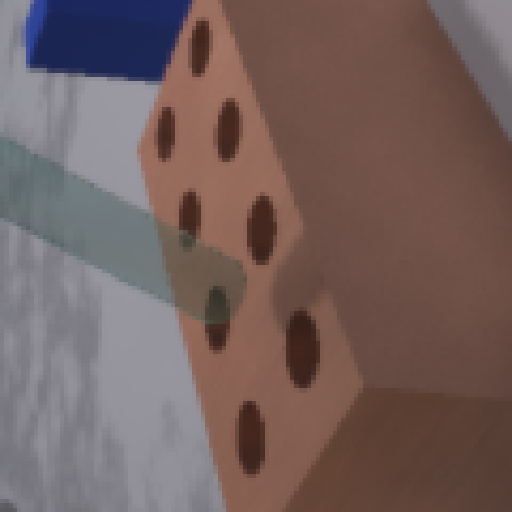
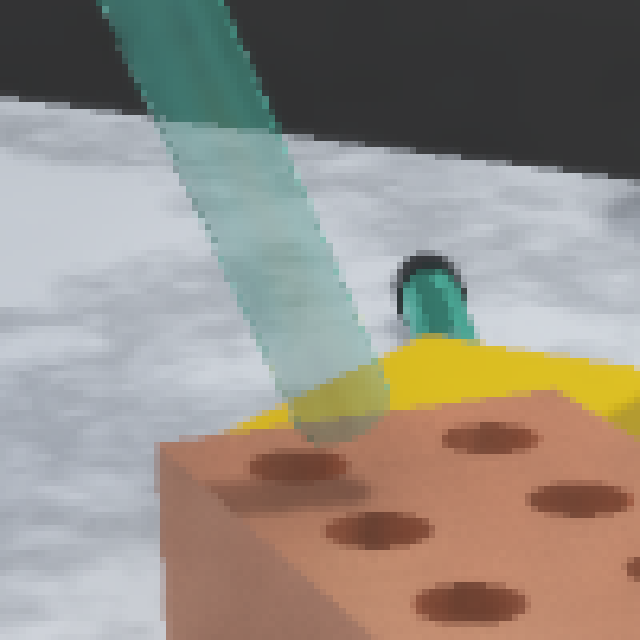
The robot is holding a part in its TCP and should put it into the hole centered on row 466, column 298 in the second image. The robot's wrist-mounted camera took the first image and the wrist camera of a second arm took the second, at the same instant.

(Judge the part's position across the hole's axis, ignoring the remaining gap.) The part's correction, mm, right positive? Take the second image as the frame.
-5.9 mm

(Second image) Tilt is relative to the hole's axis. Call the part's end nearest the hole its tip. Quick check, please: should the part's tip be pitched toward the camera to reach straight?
Yes

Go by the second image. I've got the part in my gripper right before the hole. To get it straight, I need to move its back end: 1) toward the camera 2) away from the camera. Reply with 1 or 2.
2

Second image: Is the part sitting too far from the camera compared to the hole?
No

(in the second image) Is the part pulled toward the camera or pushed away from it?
pulled

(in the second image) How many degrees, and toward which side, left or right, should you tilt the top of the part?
20 degrees, right

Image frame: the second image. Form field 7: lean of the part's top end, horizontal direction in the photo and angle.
Left, 20°
